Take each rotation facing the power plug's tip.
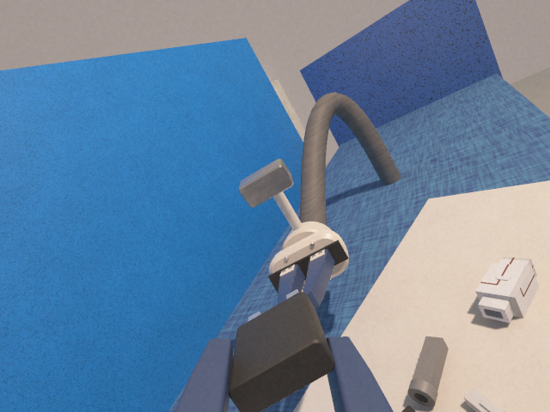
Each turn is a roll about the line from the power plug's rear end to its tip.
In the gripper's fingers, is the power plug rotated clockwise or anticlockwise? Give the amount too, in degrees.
31° clockwise

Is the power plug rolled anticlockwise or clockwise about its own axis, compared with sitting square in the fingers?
clockwise

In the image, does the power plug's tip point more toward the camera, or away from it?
away
